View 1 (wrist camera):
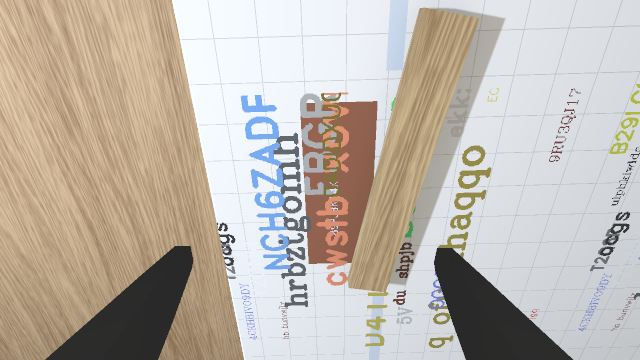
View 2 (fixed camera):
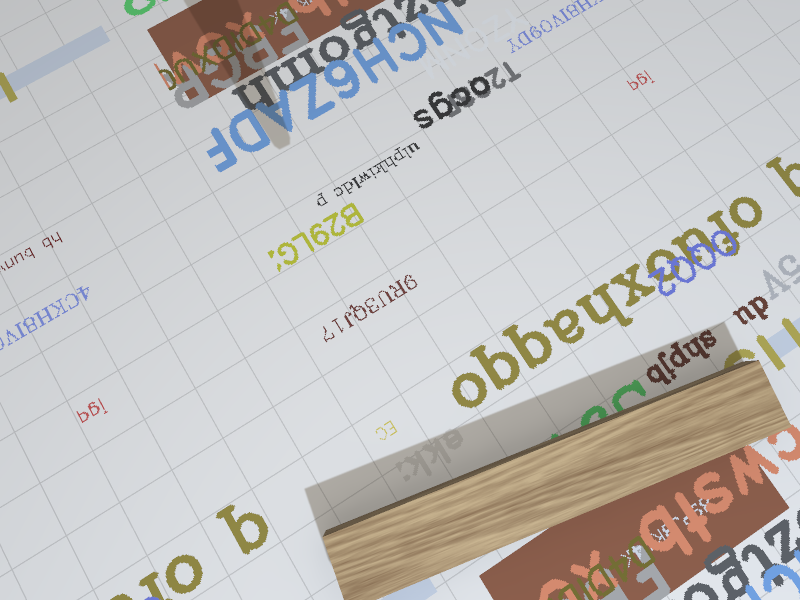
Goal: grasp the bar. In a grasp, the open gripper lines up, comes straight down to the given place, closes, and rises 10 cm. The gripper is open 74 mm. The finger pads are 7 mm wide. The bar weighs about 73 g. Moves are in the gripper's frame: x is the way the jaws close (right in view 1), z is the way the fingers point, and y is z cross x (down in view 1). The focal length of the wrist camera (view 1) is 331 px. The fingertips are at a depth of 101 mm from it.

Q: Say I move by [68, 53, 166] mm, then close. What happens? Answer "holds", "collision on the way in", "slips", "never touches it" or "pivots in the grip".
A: holds

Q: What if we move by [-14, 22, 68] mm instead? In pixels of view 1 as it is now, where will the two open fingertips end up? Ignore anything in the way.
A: [215, 201] and [358, 202]

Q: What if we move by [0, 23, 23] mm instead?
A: [220, 261] and [406, 263]
